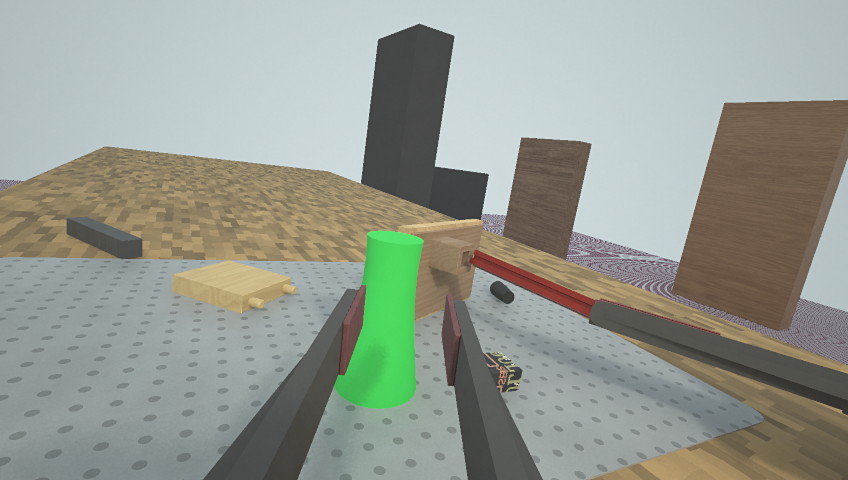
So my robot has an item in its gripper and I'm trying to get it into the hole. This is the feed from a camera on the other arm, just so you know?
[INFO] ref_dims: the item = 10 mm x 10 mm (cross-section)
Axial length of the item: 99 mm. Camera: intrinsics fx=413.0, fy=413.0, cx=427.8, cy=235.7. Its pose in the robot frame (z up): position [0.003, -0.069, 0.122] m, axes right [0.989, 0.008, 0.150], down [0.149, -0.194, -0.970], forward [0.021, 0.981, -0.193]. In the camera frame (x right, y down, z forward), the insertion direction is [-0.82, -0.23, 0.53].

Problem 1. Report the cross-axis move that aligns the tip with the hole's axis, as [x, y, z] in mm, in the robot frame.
[-2.8, -4.1, -1.8]

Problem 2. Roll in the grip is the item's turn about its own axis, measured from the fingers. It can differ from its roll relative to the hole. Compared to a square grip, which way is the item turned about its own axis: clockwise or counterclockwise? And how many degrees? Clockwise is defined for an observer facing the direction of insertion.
Hard to tell from this view: probably between 23° clockwise and 10° counterclockwise. A closer look or another angle would help.

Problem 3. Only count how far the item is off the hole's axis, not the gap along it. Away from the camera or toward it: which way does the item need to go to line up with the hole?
toward

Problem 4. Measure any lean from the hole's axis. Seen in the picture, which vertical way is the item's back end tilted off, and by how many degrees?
Down, 6°

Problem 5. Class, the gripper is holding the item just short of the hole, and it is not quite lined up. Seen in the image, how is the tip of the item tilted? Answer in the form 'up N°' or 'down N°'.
up 6°

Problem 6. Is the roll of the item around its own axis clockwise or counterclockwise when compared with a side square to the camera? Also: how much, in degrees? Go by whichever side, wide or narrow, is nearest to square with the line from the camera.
Can't tell exactly from this view: probably between 31° clockwise and 3° counterclockwise. A closer look or another angle would help.

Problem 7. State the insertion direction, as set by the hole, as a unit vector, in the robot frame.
[-0.83, 0.56, 0.00]

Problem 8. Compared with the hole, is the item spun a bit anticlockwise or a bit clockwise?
clockwise

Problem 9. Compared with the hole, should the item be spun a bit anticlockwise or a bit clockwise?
anticlockwise

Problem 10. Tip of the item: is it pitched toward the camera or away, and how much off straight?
Away, 6°

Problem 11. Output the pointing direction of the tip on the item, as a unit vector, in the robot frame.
[-0.75, 0.66, 0.08]

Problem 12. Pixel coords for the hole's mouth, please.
(465, 259)

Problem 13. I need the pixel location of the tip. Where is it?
(474, 258)

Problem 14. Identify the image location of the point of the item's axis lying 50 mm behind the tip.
(537, 285)

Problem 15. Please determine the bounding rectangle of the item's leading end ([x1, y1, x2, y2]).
[468, 249, 481, 266]

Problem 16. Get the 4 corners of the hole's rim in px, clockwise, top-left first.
(463, 253), (470, 251), (468, 265), (460, 267)

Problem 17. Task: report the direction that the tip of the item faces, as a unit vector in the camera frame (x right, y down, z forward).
[-0.72, -0.32, 0.62]

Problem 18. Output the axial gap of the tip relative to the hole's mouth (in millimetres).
4 mm

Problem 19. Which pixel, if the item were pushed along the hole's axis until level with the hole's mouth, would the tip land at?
(469, 256)
